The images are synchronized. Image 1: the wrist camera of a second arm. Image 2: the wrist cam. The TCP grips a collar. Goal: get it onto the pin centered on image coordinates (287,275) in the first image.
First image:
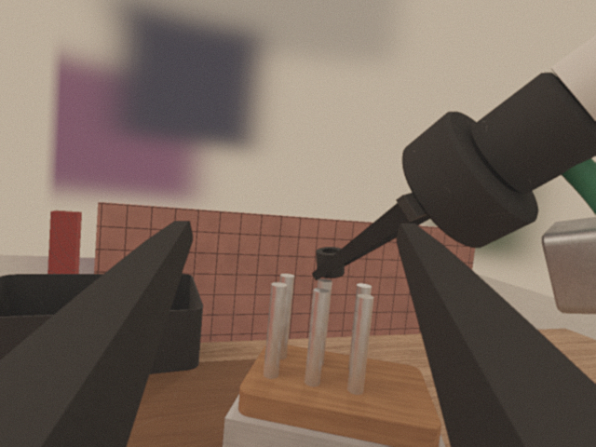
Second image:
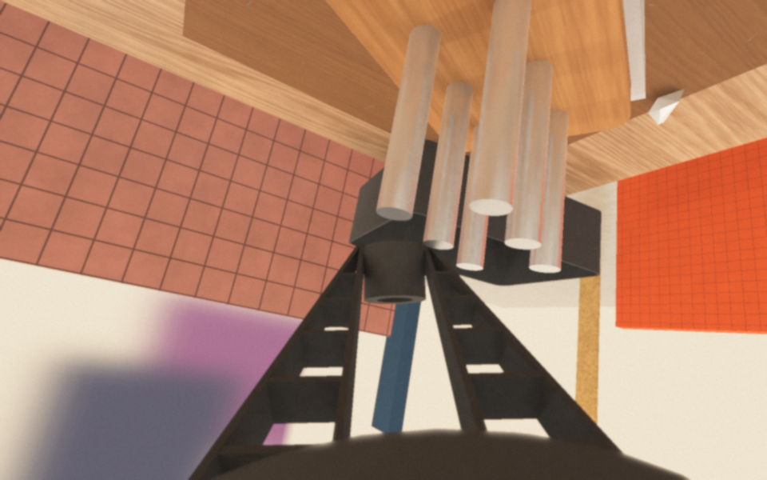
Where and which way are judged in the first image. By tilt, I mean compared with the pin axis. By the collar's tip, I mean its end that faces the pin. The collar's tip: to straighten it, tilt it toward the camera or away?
Toward, by 9°.

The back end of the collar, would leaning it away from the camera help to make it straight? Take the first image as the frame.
Yes

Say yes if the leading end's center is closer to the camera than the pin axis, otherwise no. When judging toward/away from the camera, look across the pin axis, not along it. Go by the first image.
No

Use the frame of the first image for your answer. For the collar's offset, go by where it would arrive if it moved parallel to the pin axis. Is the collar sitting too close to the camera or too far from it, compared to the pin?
Too far
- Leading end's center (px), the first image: x=330, y=273
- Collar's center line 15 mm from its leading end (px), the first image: x=330, y=256
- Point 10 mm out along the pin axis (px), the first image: x=288, y=263
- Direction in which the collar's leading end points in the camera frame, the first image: [0.03, 0.98, 0.21]
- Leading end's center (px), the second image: x=393, y=248
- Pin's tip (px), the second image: x=469, y=266
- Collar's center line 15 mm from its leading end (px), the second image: x=394, y=286
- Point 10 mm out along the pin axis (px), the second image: x=467, y=289
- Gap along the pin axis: 2 mm
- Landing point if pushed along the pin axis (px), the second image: x=394, y=242
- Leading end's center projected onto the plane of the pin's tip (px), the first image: x=330, y=276
